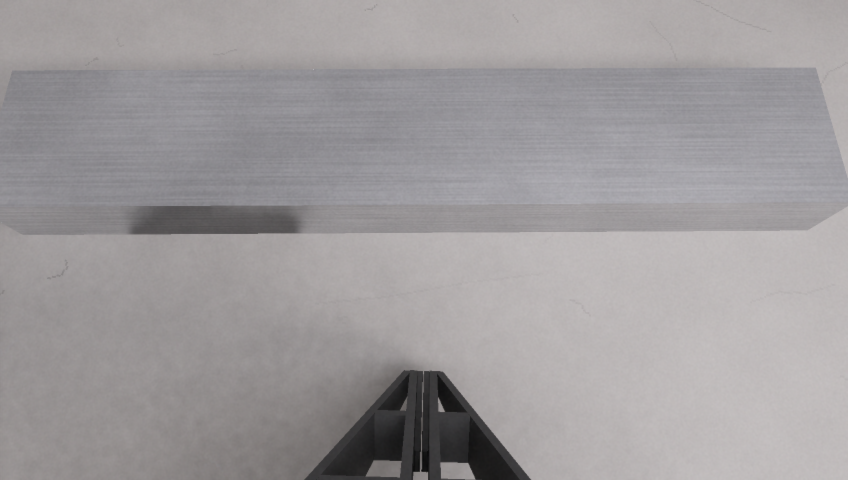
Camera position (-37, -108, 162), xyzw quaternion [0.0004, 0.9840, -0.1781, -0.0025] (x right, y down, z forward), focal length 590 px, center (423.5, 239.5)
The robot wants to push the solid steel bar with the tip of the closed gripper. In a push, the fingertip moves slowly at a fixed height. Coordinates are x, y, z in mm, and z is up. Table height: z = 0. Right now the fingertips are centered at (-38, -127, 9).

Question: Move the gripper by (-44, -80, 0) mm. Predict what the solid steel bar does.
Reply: It slides, and turns counterclockwise by about 20° (seen from above).
